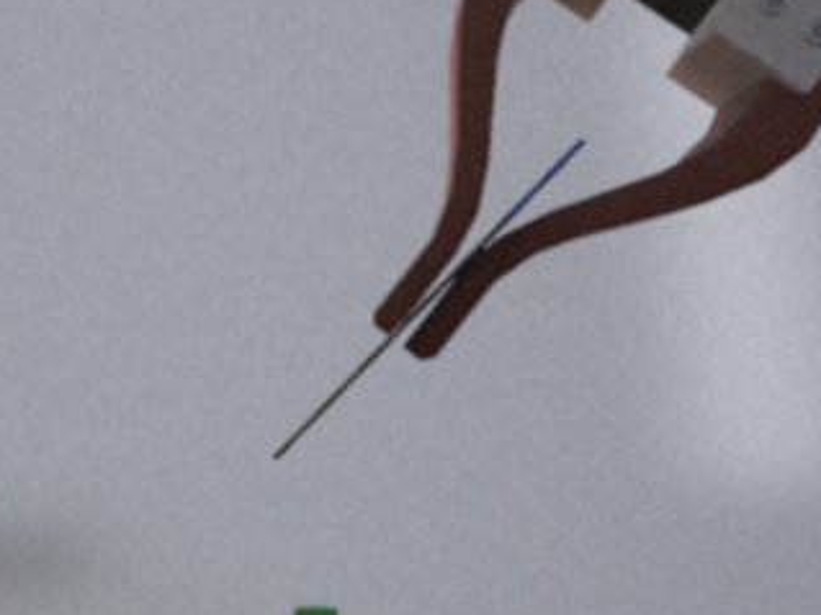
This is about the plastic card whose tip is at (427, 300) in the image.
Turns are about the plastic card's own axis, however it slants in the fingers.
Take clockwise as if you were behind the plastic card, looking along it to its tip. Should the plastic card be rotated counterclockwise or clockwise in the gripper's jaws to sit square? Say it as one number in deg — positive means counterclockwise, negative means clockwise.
-6.0
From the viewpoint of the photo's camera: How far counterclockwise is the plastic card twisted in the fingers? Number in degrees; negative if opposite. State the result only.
-6.0
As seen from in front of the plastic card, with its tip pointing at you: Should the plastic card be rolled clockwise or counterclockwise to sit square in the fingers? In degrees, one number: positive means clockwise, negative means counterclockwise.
-6.0
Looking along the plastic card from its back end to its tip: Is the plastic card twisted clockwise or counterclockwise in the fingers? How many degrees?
6.0° counterclockwise
